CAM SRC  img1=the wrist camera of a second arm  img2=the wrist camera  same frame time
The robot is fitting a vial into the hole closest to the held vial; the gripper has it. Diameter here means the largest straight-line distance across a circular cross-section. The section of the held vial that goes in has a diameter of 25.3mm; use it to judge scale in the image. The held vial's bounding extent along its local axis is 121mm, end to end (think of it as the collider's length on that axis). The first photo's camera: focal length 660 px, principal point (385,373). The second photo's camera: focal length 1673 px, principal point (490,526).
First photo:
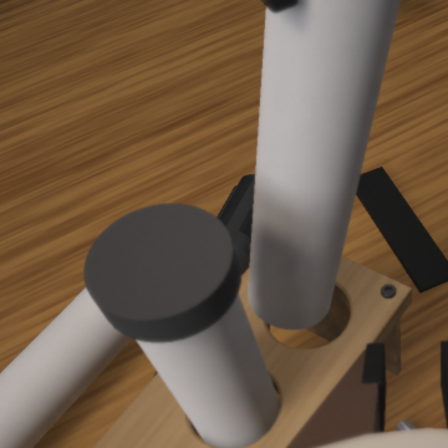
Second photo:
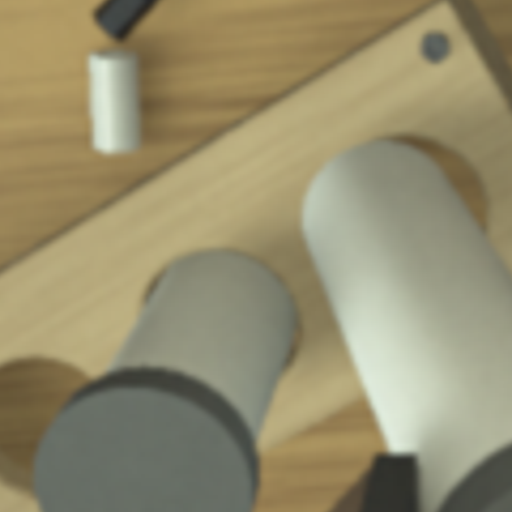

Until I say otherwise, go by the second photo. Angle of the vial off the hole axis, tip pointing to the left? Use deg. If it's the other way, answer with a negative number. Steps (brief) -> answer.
Tip at (378,214)
50 mm back along its center line: (440,331)
If it were straight, that would be at (351,315)
The difference has a component of 90.4 px to the right
At about 7.24 px/mm, that's 90.4 / 7.24 = 12.5 mm
Its tail end leans asin(12.5 / 50) = 14° that way, so its tip points to the left
=> 14
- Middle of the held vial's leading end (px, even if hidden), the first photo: (289,298)
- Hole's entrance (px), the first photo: (307,311)
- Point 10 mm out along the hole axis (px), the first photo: (303,292)
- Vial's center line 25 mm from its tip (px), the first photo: (297,242)
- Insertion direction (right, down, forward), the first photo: [0.03, 0.49, 0.87]
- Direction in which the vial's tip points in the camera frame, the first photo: [-0.21, 0.53, 0.82]
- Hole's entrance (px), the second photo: (406,217)
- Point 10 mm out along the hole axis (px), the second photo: (403,234)
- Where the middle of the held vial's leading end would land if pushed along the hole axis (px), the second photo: (381,203)
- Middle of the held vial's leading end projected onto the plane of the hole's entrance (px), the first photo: (292,311)

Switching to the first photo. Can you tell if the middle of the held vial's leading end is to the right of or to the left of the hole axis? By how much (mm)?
4.6 mm left
